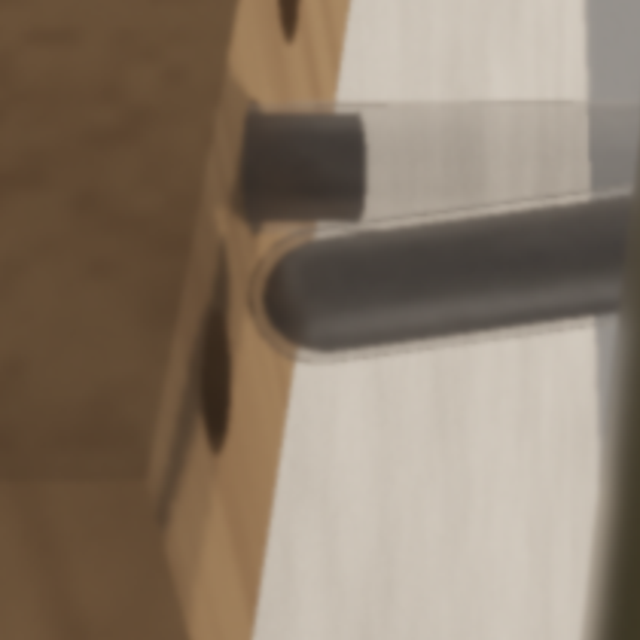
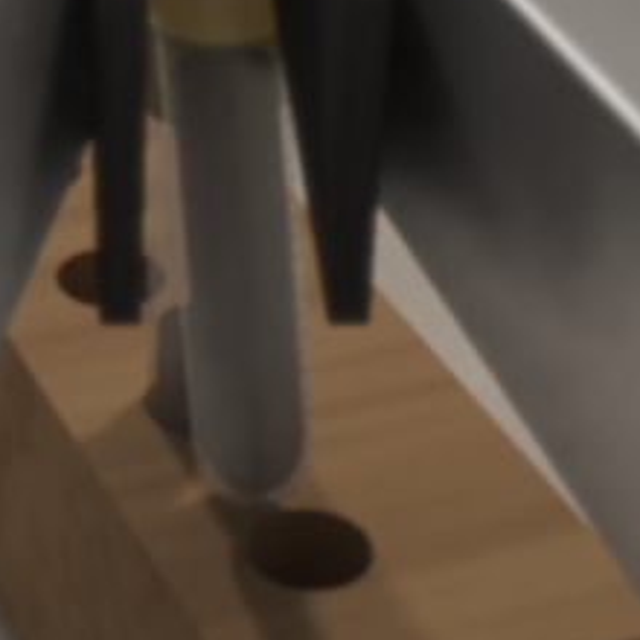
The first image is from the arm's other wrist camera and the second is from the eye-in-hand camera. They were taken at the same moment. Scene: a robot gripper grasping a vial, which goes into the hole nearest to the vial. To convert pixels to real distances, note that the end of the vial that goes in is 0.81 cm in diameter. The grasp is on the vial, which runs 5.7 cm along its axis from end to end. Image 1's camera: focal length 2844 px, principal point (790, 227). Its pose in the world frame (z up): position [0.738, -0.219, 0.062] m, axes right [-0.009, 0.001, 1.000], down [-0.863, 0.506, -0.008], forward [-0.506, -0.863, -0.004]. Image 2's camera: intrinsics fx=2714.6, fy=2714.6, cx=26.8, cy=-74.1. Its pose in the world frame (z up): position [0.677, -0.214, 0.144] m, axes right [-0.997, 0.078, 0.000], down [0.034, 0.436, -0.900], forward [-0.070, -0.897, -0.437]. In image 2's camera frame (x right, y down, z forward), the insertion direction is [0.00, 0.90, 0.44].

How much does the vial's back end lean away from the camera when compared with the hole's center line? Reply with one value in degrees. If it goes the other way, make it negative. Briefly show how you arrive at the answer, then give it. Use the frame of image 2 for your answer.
If it were straight, the vial would be seen about 52° from end-on
It's seen about 57° from end-on
Its back end leans 57 - 52 = 5° away from the camera, so its leading end points towards the camera
Final answer: 5
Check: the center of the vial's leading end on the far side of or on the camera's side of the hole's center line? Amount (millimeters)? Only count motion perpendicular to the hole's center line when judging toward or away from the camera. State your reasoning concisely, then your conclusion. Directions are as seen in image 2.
Image 2: leading end at (258, 496), hole at (309, 548)
Image 1: leading end at (251, 306), hole at (217, 381)
Let g be the gap along the axis, d the offset away from image 2's camera, and s the offset to the right in image 2
s ≈ -3.5 mm
In image 2 it looks 3.2 mm out along the axis: 0.78 g + 0.62 d + 0.01 s = 3.2
In image 1 it looks 1.9 mm out along the axis: 0.98 g + 0.19 d + 0.08 s = 1.9
Solving: g = 1.6 mm, d = 3.2 mm
Final answer: 3.2 mm to the far side
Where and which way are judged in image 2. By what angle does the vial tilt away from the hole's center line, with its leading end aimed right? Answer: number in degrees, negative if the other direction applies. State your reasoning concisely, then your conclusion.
Leading end at (258, 496)
30 mm back along its center line: (225, 92)
If it were straight, that would be at (276, 109)
The difference has a component of 53.0 px left
At about 15.91 px/mm, that's 53.0 / 15.91 = 3.3 mm
Its back end leans asin(3.3 / 30) = 6° that way, so its leading end points right
Final answer: 6
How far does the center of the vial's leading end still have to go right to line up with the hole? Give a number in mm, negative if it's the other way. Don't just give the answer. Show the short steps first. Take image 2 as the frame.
Leading end at (258, 496), hole at (309, 548)
Gap along the axis ≈ 1.7 mm
Pushed straight in, it lands at (257, 516)
Its miss has a component of 52.8 px left
Scale that way ≈ 14.98 px/mm
Offset = 52.8 / 14.98 = 3.5 mm
Final answer: 3.5
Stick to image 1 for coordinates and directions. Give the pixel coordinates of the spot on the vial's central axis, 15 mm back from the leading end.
(505, 270)
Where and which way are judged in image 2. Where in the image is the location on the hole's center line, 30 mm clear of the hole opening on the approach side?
(331, 160)
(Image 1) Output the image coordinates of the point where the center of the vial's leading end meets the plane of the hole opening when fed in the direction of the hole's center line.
(222, 306)
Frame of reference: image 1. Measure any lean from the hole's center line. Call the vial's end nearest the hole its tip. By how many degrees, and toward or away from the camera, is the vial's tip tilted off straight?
2 degrees, toward the camera.
